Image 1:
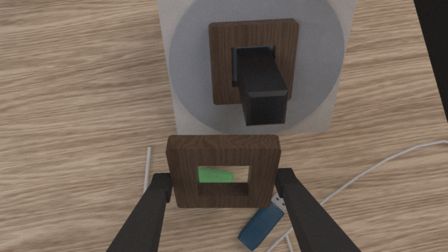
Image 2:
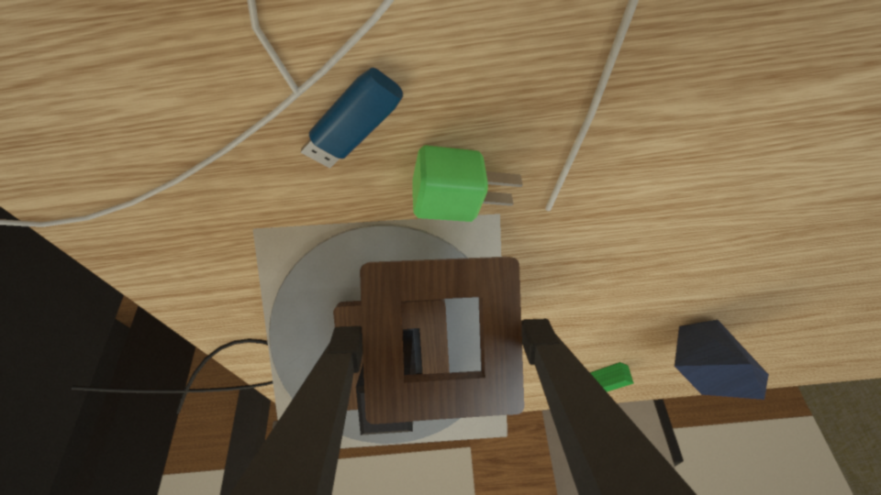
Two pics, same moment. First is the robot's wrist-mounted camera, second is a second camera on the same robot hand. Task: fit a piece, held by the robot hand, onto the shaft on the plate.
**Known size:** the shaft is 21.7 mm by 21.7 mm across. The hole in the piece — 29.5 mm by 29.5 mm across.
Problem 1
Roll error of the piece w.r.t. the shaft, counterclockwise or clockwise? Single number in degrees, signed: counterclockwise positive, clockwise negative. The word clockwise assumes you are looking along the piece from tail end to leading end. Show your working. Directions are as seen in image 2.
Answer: Across its leading end, its midline runs from [364, 338] to [515, 330]
Matched to the shaft, that would run from [365, 340] to [515, 328]
So it's rolled about 2° clockwise
Final answer: -2

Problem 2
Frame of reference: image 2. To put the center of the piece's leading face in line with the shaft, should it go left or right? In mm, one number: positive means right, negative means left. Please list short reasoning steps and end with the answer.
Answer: Leading end at [441, 334], shaft at [384, 412]
Gap along the axis ≈ 6.2 mm
Pushed straight on, it lands at [440, 328]
Its miss has a component of 51.1 px right
Scale that way ≈ 2.5 px/mm
Offset = 51.1 / 2.5 = 20.4 mm
Final answer: -20.4

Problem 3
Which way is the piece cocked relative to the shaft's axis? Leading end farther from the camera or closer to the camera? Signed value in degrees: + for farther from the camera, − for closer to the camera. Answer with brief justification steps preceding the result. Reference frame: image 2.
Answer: Leading end at [441, 334]
10 mm back along its center line: [443, 340]
If it were straight, that would be at [442, 344]
The difference has a component of 4.4 px closer to the camera
At about 2.64 px/mm, that's 4.4 / 2.64 = 1.7 mm
Its tail end leans asin(1.7 / 10) = 10° that way, so its leading end points farther from the camera
Final answer: 10

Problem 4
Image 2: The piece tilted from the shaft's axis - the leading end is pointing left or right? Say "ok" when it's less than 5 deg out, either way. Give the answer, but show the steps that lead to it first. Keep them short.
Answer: Leading end at [441, 334]
10 mm back along its center line: [443, 340]
If it were straight, that would be at [442, 344]
The difference has a component of 1.0 px right
At about 2.78 px/mm, that's 1.0 / 2.78 = 0.4 mm
Its tail end leans asin(0.4 / 10) = 2° that way, so its leading end points left
Final answer: ok

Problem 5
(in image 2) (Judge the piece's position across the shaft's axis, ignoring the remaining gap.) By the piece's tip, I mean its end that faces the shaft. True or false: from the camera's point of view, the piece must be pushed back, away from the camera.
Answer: True
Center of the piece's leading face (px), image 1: [223, 168]
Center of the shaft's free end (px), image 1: [267, 110]
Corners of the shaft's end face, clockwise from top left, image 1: [250, 97], [285, 95], [282, 123], [250, 125]
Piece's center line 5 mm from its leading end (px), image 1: [223, 175]
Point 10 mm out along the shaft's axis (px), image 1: [270, 121]
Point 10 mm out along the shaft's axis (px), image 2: [381, 425]
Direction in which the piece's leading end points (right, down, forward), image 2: [-0.08, -0.02, 1.00]
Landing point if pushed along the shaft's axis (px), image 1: [222, 160]
